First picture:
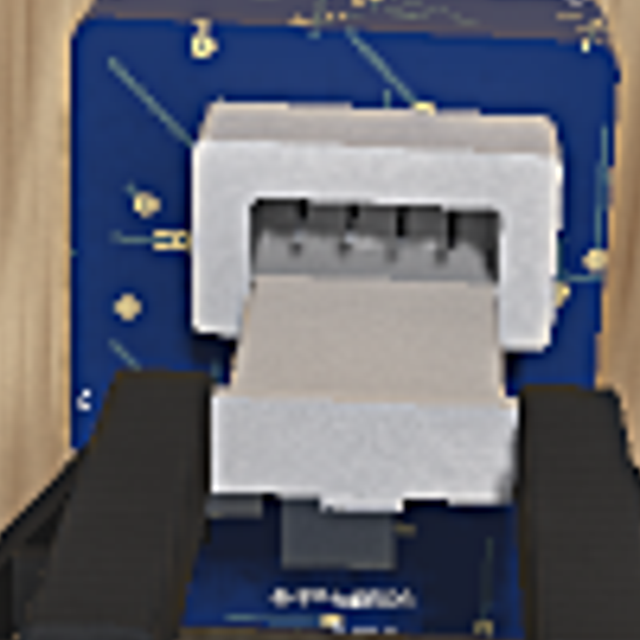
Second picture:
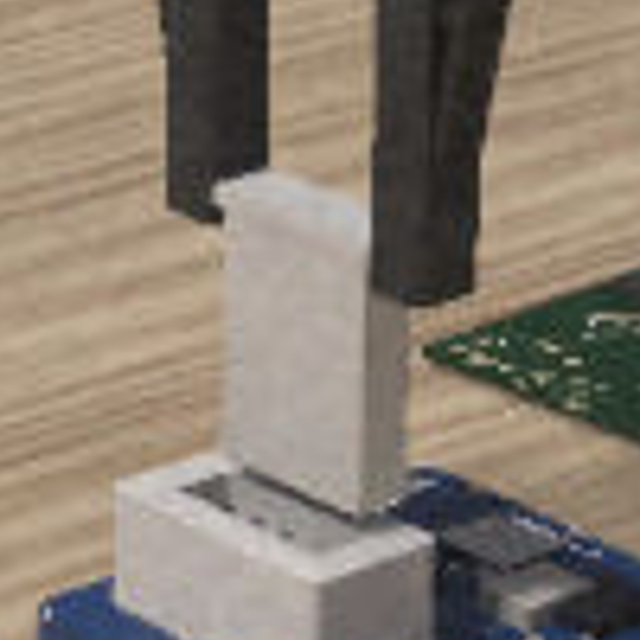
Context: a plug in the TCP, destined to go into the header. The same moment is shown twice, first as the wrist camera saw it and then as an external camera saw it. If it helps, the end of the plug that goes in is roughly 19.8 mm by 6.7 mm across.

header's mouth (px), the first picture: (374, 245)
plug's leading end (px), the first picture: (373, 317)
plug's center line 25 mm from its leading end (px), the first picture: (365, 431)
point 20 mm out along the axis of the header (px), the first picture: (368, 327)
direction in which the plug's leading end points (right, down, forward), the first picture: [-0.02, -0.37, 0.93]
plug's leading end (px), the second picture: (312, 479)
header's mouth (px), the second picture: (272, 512)
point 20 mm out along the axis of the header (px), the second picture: (276, 322)
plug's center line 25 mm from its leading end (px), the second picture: (317, 242)
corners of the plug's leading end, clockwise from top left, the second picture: (218, 456), (267, 439), (408, 502), (358, 519)
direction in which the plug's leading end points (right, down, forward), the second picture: [0.01, 0.96, 0.29]
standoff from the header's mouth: 2.0 mm
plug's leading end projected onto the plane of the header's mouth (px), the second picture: (312, 497)
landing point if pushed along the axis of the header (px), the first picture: (374, 309)
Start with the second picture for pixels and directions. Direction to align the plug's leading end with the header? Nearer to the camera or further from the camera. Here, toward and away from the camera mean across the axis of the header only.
nearer
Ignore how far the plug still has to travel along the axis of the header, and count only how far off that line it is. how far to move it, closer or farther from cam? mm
closer, 3.9 mm
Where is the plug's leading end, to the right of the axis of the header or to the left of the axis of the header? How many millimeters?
right, 3.8 mm
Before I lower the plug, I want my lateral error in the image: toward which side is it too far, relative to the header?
The right.
